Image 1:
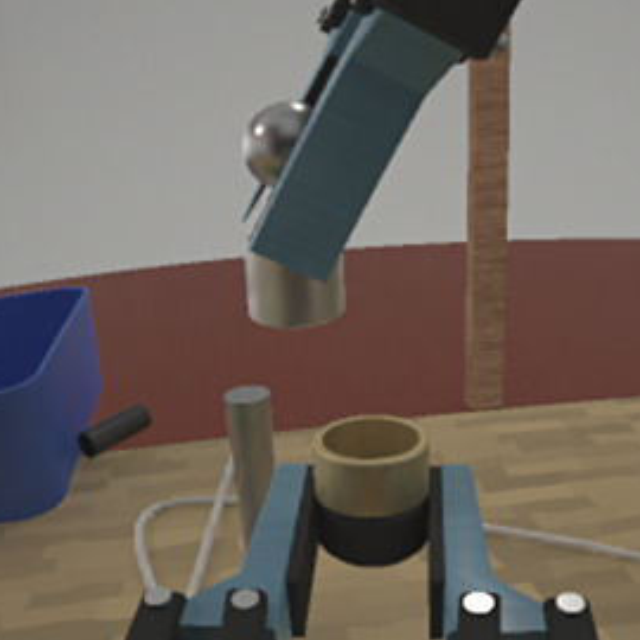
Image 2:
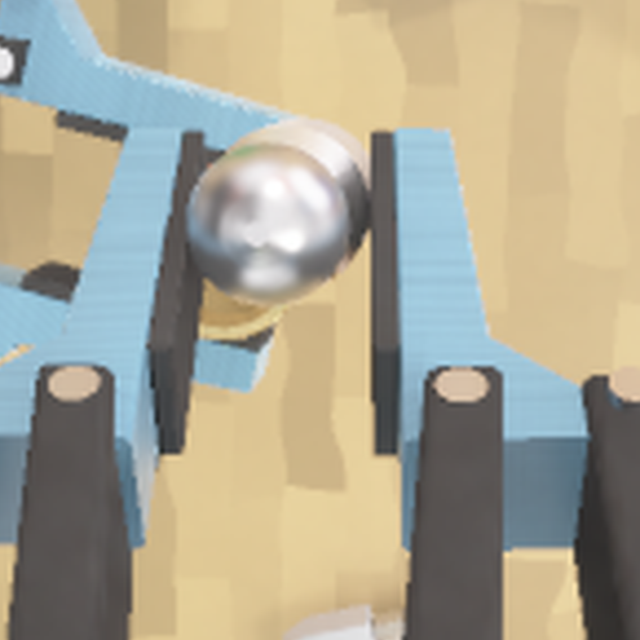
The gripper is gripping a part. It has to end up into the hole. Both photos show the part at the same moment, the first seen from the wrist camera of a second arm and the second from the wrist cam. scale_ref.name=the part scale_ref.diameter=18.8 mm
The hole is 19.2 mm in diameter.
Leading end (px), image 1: [297, 311]
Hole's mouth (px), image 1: [371, 437]
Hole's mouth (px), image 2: [222, 260]
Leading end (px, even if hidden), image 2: [304, 193]
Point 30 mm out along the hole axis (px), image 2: [200, 299]
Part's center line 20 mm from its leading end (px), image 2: [283, 211]
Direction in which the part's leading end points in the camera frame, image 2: [0.04, -0.09, 0.99]
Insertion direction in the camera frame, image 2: [-0.03, -0.11, 0.99]
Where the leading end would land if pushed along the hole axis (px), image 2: [310, 175]
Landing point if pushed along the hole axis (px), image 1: [303, 419]

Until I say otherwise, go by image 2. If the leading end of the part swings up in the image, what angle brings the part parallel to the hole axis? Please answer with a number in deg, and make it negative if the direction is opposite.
+1

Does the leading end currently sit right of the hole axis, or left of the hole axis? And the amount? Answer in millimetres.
12.4 mm right

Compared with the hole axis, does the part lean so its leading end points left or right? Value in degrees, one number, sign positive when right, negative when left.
+4

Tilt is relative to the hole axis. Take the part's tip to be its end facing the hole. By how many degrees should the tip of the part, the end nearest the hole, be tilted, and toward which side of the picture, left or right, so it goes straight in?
4° to the left

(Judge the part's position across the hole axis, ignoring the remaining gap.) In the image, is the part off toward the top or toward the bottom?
Top

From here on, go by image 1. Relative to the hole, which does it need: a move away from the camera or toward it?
toward

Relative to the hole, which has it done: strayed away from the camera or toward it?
away
